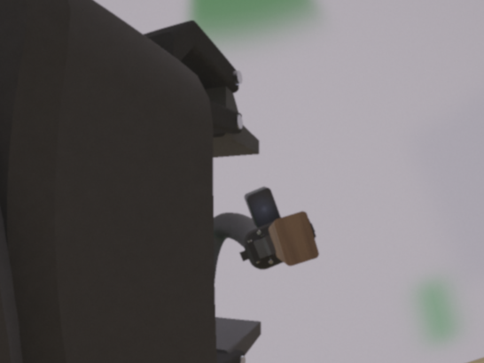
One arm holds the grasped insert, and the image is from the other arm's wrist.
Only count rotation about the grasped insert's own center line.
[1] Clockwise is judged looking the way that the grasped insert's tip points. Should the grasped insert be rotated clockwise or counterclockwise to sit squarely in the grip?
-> Clockwise
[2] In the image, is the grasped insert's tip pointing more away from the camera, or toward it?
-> Toward
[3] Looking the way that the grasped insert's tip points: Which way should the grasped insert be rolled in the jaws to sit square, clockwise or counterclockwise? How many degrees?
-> 5.3° clockwise
